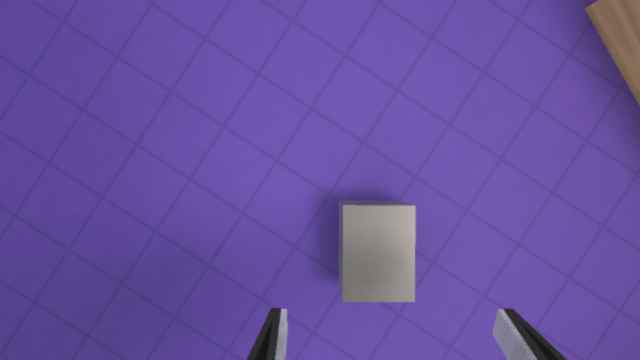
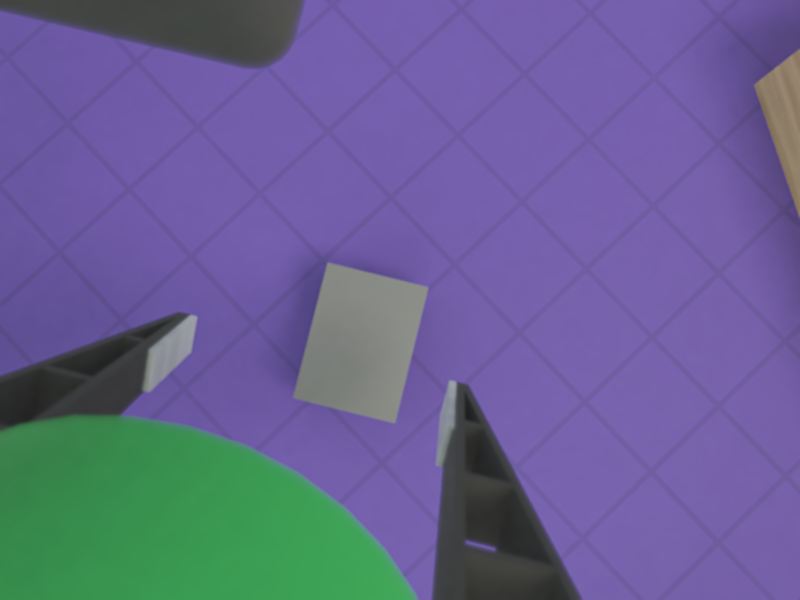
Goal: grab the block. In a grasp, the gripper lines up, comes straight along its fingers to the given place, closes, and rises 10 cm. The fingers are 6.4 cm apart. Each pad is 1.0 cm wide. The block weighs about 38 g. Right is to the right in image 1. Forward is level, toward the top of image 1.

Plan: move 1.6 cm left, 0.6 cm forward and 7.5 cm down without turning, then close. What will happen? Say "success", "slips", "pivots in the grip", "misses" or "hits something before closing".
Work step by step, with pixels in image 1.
Open fingertips: (266, 250) and (392, 250)
Their height above the table: 0.9 cm
Way in: a finger hits the block at (404, 284).
Answer: hits something before closing

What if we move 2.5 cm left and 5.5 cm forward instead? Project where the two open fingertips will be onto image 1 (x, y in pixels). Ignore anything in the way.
(204, 140) and (414, 142)

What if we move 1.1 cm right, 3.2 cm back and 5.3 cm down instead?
(321, 344) and (462, 344)

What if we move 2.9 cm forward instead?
(287, 225) and (495, 226)
